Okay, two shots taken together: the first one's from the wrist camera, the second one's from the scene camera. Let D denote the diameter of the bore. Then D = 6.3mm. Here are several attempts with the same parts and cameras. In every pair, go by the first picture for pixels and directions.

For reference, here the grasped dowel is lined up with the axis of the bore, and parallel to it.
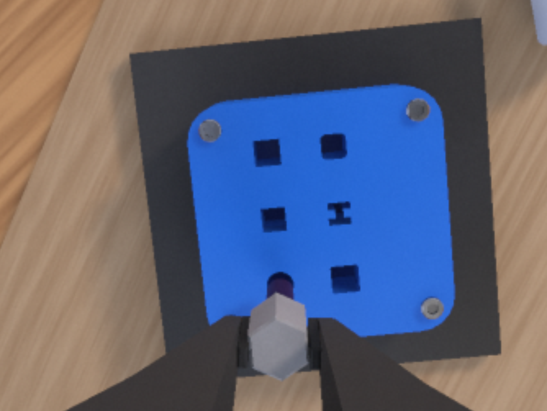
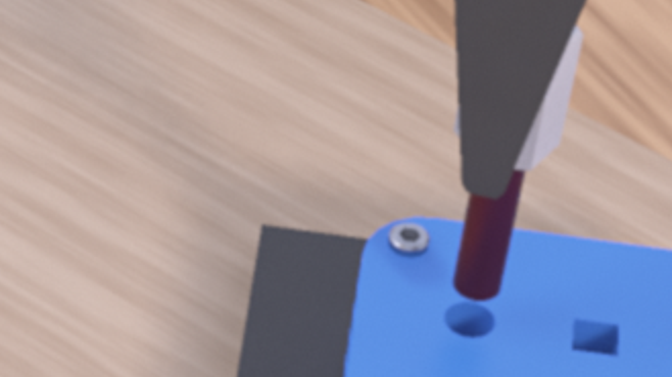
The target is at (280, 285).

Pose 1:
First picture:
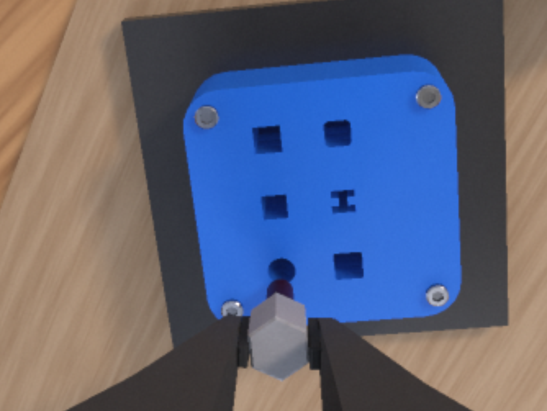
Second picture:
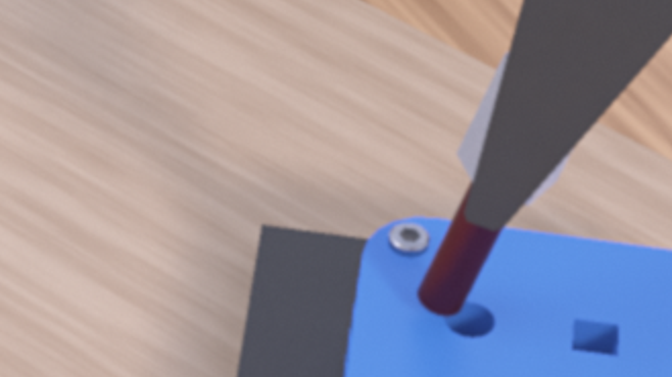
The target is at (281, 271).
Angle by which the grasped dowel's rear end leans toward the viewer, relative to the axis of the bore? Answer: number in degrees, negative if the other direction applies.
11.3
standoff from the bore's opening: 2.4 mm

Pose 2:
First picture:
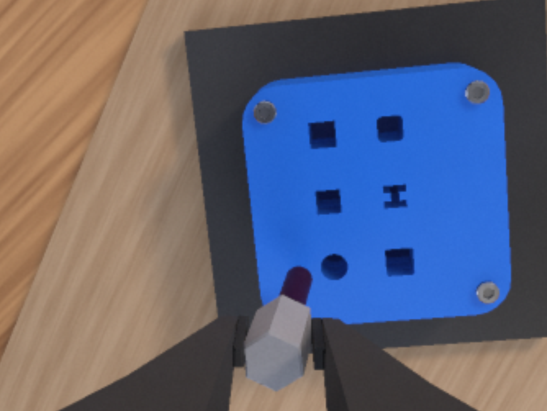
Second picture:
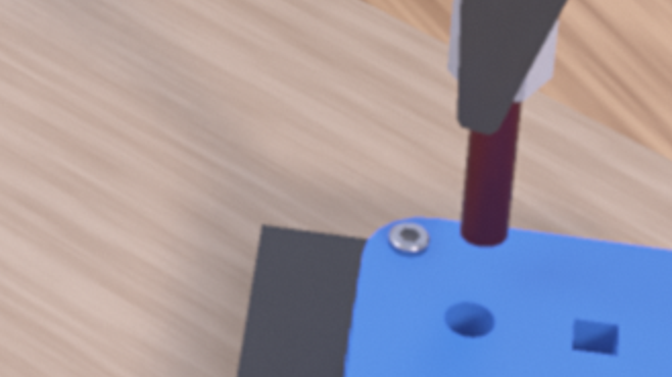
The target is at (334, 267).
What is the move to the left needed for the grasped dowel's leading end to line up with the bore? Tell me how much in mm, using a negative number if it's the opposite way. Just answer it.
-7.8
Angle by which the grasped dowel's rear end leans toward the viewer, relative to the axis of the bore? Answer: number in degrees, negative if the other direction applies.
-4.8
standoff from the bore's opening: 7.7 mm

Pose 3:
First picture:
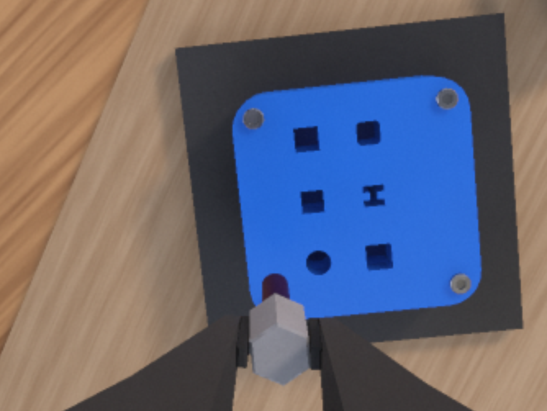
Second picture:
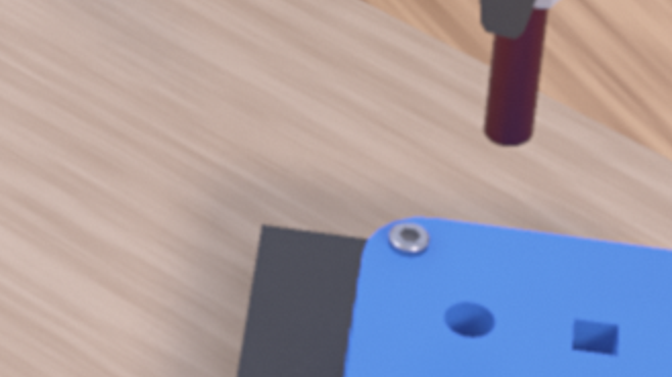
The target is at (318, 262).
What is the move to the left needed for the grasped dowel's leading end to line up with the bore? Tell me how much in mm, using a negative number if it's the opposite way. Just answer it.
-10.6
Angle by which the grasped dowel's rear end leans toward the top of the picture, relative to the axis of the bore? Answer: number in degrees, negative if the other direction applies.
-3.3
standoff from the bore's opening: 22.7 mm
